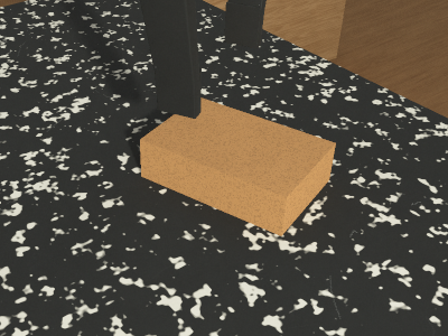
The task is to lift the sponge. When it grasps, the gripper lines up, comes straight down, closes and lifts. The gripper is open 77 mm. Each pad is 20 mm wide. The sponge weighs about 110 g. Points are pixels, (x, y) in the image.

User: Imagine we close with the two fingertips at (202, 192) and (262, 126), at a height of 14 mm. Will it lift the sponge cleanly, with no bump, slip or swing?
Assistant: Yes
